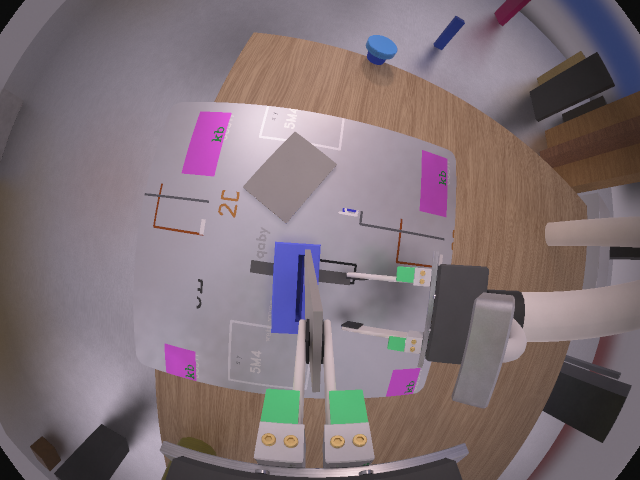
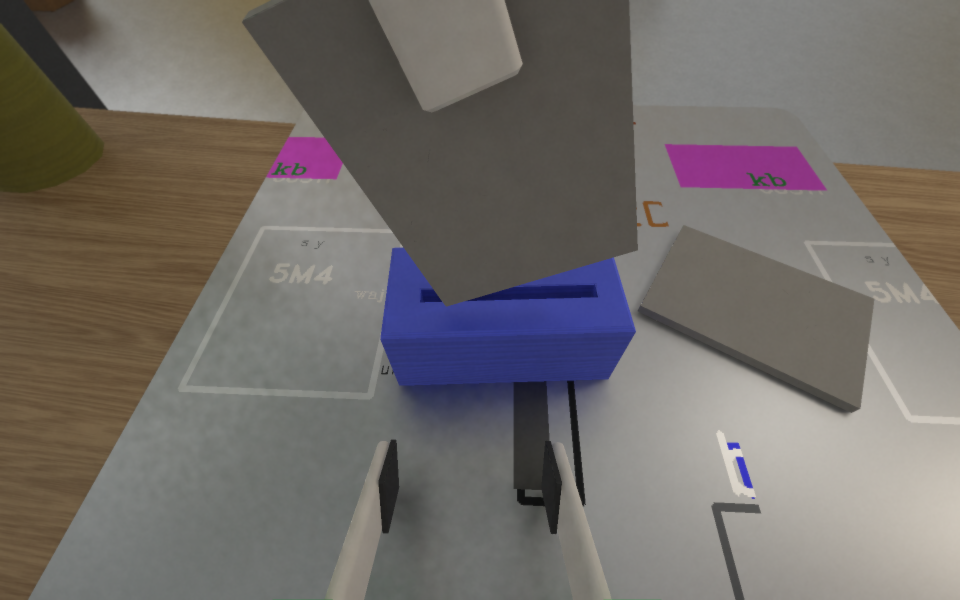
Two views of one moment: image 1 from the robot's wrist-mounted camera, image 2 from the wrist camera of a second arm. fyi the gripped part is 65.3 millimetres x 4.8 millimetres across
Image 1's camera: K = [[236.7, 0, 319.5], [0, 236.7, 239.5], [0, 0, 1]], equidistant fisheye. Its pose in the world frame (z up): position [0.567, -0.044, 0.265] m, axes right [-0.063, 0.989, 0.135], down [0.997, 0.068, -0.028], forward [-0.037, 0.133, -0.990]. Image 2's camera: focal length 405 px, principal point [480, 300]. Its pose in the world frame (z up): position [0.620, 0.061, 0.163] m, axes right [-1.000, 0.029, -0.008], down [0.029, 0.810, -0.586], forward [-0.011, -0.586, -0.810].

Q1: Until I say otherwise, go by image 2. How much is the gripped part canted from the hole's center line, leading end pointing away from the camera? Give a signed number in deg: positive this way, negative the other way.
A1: 3
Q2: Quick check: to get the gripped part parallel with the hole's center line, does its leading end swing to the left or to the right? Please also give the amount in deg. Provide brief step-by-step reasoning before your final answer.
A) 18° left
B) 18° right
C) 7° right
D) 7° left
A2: Leading end at [536, 274]
50 mm back along its center line: [490, 149]
If it were straight, that would be at [558, 138]
The difference has a component of 65.7 px to the left
At about 4.23 px/mm, that's 65.7 / 4.23 = 15.5 mm
Its rear end leans asin(15.5 / 50) = 18° that way, so its leading end points to the right
Final answer: A
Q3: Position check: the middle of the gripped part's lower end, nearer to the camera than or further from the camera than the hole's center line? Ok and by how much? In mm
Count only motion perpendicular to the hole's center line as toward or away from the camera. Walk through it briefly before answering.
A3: Leading end at [536, 274], hole at [508, 292]
Gap along the axis ≈ 16.8 mm
Pushed straight in, it lands at [531, 303]
Its miss has a component of 8.4 px nearer to the camera
Scale that way ≈ 2.17 px/mm
Offset = 8.4 / 2.17 = 3.9 mm
Final answer: Nearer, 3.9 mm
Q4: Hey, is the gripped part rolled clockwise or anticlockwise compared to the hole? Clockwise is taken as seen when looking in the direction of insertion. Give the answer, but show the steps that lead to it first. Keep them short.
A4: Across its leading end, its midline runs from [445, 301] to [635, 245]
Matched to the hole, that would run from [445, 295] to [637, 251]
So it's rolled about 5° anticlockwise
Final answer: Anticlockwise
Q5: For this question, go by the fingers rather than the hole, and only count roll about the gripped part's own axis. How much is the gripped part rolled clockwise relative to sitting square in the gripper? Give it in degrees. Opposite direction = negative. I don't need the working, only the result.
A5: 0
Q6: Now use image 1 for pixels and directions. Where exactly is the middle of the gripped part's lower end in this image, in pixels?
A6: [307, 284]
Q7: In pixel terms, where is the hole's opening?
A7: [299, 289]
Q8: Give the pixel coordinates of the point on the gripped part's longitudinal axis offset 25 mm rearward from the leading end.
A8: [309, 298]
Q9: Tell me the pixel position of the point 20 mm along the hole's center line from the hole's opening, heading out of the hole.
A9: [301, 293]
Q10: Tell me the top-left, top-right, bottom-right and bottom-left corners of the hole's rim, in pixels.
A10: [298, 254], [305, 255], [301, 322], [295, 322]
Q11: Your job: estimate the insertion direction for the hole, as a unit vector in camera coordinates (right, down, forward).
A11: [-0.14, 0.03, 0.99]
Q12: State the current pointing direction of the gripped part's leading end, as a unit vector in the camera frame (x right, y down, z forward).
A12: [-0.10, -0.29, 0.95]
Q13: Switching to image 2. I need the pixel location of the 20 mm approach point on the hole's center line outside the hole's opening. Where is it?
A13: [511, 256]
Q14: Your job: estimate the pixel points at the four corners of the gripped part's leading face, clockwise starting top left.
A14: [445, 296], [632, 240], [637, 250], [446, 307]
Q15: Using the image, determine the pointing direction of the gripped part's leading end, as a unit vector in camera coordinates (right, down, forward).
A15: [0.32, 0.55, 0.77]
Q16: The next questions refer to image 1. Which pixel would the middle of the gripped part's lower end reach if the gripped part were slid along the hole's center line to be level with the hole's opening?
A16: [306, 281]
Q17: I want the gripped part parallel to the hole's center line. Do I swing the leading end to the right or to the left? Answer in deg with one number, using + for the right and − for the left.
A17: -1
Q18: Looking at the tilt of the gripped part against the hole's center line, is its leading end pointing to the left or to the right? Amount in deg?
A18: Right, 1°
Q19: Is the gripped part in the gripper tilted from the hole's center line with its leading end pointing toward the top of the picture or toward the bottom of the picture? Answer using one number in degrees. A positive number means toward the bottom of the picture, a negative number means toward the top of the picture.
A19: -18
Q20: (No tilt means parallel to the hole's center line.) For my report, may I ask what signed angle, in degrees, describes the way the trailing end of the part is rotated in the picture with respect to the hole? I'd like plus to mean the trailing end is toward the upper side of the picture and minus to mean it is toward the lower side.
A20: -18°
